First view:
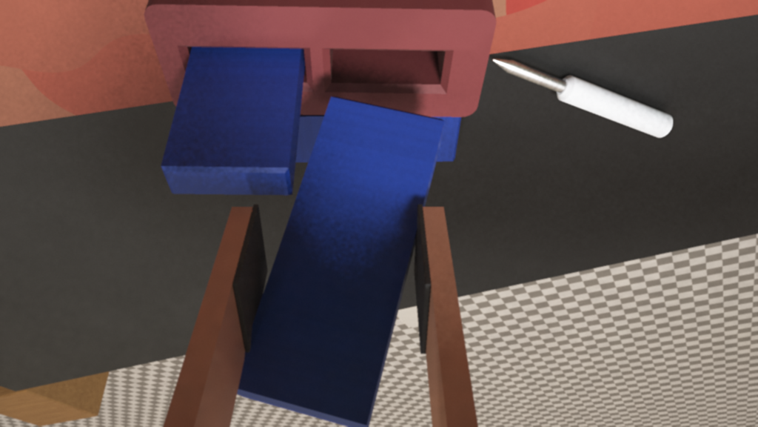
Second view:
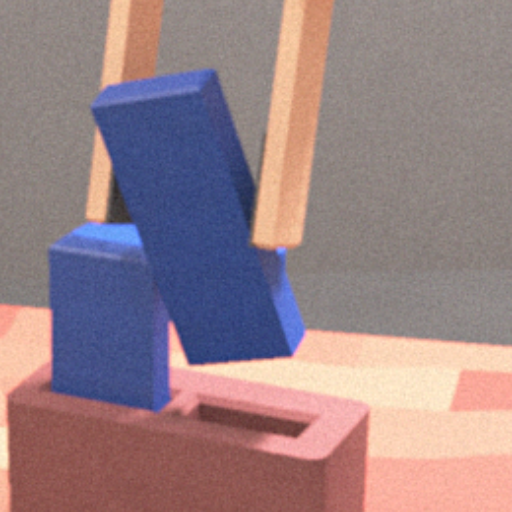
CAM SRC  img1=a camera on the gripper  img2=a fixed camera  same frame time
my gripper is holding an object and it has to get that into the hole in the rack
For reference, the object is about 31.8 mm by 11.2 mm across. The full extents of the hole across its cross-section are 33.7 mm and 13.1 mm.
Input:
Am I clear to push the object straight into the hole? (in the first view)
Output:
No. Tilt the object's rear end 15.4° right and 12.4° toward the camera, pivoting on its tip. Then slide it straight in.
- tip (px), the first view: (388, 116)
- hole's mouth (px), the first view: (386, 71)
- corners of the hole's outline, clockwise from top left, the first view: (329, 53), (445, 55), (440, 89), (330, 87)
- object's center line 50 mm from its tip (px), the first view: (338, 284)
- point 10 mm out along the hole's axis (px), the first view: (387, 95)
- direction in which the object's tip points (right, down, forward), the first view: [0.26, -0.89, 0.37]
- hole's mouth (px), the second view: (245, 415)
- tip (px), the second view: (247, 353)
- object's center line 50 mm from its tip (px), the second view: (189, 193)
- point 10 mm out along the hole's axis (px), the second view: (246, 381)
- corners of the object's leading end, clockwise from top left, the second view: (204, 348), (303, 339), (292, 358), (193, 366)
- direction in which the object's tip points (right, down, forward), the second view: [0.34, 0.79, 0.51]
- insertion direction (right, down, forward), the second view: [0.02, 0.88, 0.47]
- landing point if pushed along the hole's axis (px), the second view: (246, 415)
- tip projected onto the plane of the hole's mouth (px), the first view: (387, 71)
